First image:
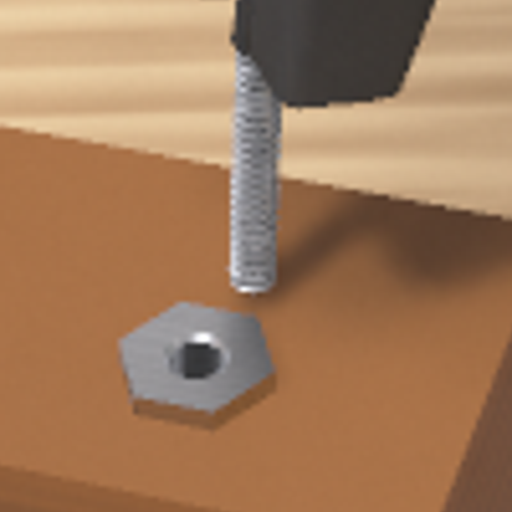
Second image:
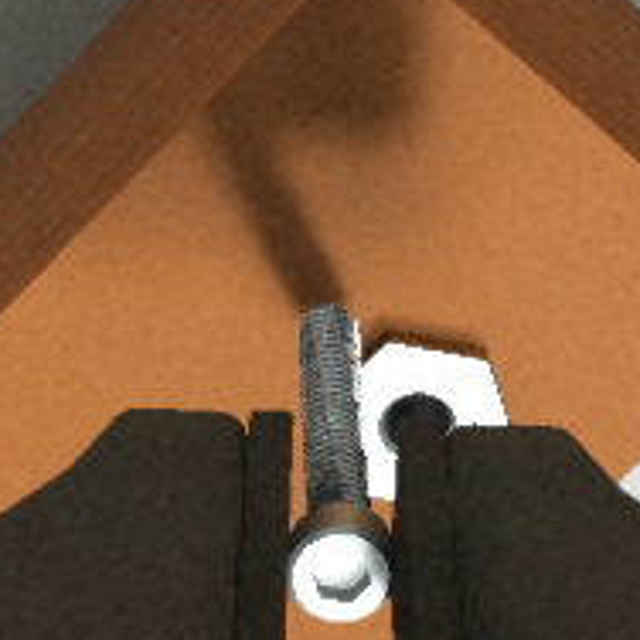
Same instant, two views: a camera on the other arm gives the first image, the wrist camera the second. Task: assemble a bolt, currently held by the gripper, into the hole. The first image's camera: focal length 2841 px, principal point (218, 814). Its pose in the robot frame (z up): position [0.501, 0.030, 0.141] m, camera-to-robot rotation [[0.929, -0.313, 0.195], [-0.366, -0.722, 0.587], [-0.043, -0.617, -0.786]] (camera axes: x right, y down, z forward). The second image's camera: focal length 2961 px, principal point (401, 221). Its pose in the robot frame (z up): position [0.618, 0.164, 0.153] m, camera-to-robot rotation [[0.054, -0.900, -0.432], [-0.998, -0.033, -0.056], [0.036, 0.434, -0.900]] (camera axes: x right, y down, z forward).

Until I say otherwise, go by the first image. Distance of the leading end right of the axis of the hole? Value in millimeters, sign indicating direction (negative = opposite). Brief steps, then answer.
Leading end at (252, 279), hole at (196, 355)
Gap along the axis ≈ 0.2 mm
Pushed straight in, it lands at (252, 282)
Its miss has a component of 59.6 px right
Scale that way ≈ 15.95 px/mm
Offset = 59.6 / 15.95 = 3.7 mm
Answer: 3.7
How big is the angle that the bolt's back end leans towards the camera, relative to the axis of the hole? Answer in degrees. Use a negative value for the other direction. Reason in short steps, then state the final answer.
If it were straight, the bolt would be seen about 49° from end-on
It's seen about 50° from end-on
Its back end leans 50 - 49 = 1° farther from the camera, so its leading end points closer to the camera
Answer: -1
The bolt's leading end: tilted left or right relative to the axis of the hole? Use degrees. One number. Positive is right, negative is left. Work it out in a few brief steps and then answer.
Leading end at (252, 279)
10 mm back along its center line: (256, 151)
If it were straight, that would be at (246, 153)
The difference has a component of 10.1 px right
At about 16.51 px/mm, that's 10.1 / 16.51 = 0.6 mm
Its back end leans asin(0.6 / 10) = 3° that way, so its leading end points left
Answer: -3
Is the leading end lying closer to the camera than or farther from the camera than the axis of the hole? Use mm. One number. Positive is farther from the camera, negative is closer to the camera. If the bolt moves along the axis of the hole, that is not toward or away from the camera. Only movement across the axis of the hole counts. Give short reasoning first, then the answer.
The first image: leading end at (252, 279), hole at (196, 355)
The second image: leading end at (328, 328), hole at (418, 427)
Let g be the gap along the axis, d the offset away from the first image's camera, and s the offset to the right in the first image
s ≈ 3.7 mm
In the first image it looks 4.5 mm out along the axis: 0.74 g + 0.68 d - 0.01 s = 4.5
In the second image it looks -4.1 mm across the axis (right is positive): -0.89 d + 0.45 s = -4.1
Solving: g = 0.2 mm, d = 6.5 mm
Answer: 6.5
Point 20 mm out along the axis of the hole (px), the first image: (179, 92)
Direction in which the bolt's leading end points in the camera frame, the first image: [-0.02, 0.63, 0.78]
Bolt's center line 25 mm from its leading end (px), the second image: (341, 569)
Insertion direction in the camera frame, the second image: [-0.04, -0.43, 0.90]
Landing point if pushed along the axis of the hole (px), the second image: (328, 326)
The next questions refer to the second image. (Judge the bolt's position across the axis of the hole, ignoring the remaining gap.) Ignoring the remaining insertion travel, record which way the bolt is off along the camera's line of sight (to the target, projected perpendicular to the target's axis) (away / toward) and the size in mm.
Toward, 6.1 mm
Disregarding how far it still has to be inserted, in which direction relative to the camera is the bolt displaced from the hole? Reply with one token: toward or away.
toward
